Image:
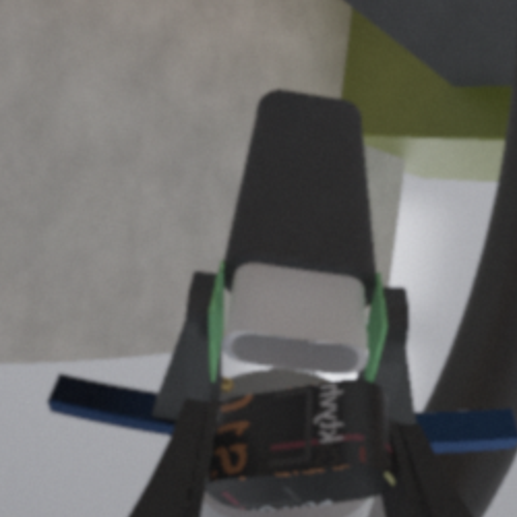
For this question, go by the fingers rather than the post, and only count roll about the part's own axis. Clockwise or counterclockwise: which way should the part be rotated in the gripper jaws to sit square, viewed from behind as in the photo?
Clockwise
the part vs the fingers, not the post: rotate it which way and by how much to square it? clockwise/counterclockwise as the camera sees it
clockwise, 30°
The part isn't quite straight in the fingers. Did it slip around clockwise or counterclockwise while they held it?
It slipped around counterclockwise, 30 degrees.
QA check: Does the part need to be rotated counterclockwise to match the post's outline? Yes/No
No
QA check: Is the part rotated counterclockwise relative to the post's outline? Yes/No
Yes
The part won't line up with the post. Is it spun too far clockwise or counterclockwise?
It's spun 30° too far counterclockwise.
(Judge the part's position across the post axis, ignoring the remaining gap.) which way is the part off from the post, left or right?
right
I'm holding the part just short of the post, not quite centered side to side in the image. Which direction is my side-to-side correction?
Leftward.
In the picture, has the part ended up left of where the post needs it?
No
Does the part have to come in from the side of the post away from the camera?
Yes
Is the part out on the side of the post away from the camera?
Yes
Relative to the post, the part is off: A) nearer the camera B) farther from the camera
B
